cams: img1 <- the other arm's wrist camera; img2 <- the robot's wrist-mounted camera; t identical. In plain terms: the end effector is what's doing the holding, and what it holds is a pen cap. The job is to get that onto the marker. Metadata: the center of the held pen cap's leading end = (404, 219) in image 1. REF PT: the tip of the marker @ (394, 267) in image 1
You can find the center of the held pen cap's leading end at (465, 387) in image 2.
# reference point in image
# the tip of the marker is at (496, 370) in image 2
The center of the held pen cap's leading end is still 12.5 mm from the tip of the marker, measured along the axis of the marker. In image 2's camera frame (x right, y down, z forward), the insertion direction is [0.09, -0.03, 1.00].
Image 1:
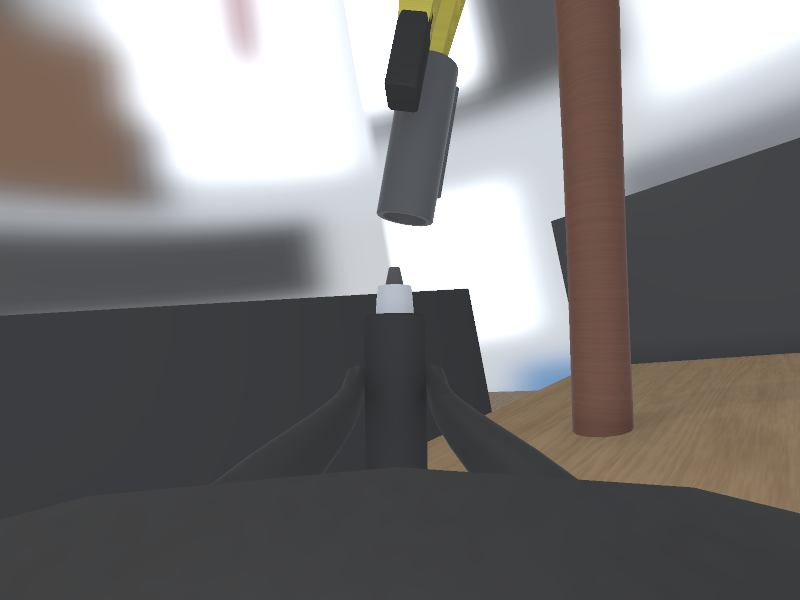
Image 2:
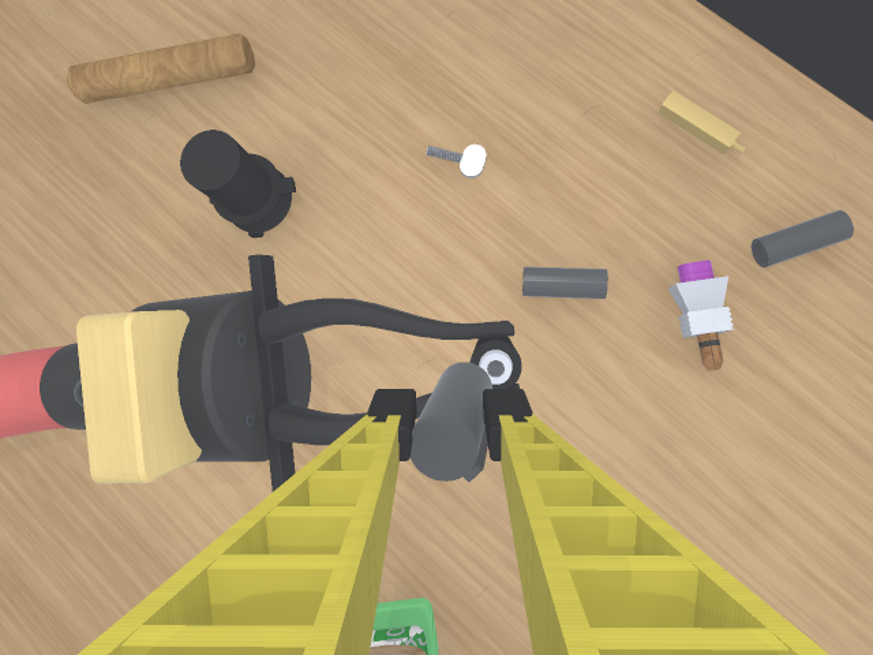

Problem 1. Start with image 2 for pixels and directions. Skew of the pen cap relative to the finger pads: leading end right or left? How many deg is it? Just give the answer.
8 degrees right
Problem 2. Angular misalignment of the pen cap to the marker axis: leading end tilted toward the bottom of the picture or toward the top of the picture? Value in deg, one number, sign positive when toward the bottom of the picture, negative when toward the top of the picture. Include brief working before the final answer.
Leading end at (465, 387)
30 mm back along its center line: (451, 424)
If it were straight, that would be at (460, 403)
The difference has a component of 21.7 px toward the bottom of the picture
At about 3.88 px/mm, that's 21.7 / 3.88 = 5.6 mm
Its tail end leans asin(5.6 / 30) = 11° that way, so its leading end points toward the top of the picture
Answer: -11
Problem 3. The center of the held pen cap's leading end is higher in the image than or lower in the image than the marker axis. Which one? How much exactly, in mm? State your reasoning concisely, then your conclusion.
Leading end at (465, 387), marker at (496, 370)
Gap along the axis ≈ 12.5 mm
Pushed straight on, it lands at (467, 382)
Its miss has a component of 12.2 px toward the bottom of the picture
Scale that way ≈ 3.05 px/mm
Offset = 12.2 / 3.05 = 4.0 mm
Answer: 4.0 mm lower
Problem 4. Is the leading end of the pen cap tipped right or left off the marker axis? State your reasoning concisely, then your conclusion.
Leading end at (465, 387)
30 mm back along its center line: (451, 424)
If it were straight, that would be at (460, 403)
The difference has a component of 8.8 px left
At about 3.9 px/mm, that's 8.8 / 3.9 = 2.3 mm
Its tail end leans asin(2.3 / 30) = 4° that way, so its leading end points right
Answer: Right
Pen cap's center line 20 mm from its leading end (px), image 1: (416, 151)
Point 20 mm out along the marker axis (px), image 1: (393, 205)
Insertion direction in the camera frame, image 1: [0.01, 0.99, -0.12]
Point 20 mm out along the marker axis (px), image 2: (496, 377)
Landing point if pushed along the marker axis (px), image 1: (405, 261)
